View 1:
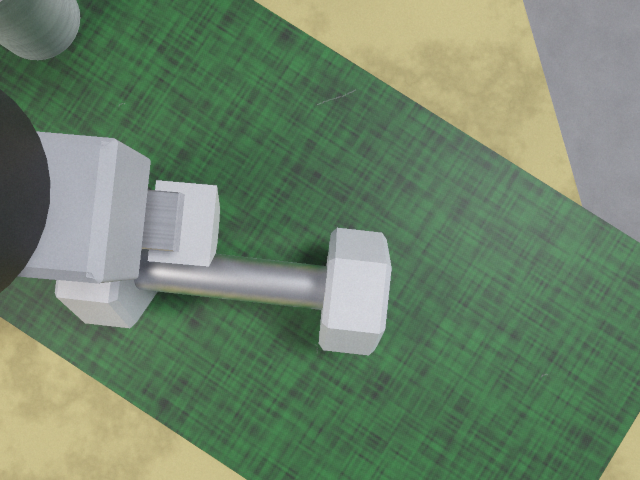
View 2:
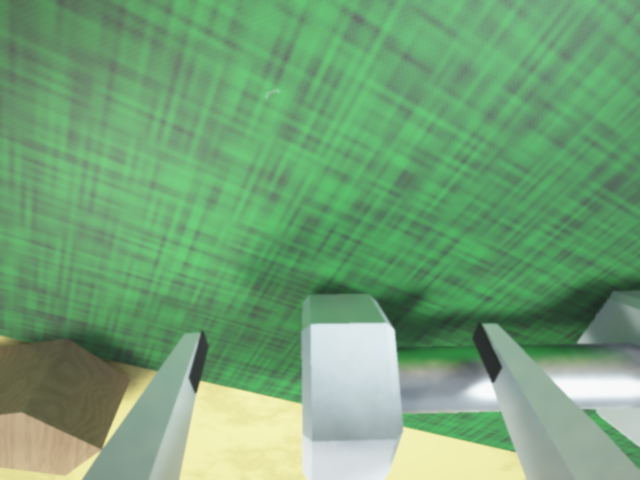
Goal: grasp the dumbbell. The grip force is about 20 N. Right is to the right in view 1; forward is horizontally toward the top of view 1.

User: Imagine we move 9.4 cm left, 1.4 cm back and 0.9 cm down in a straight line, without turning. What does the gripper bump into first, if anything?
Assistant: The dumbbell
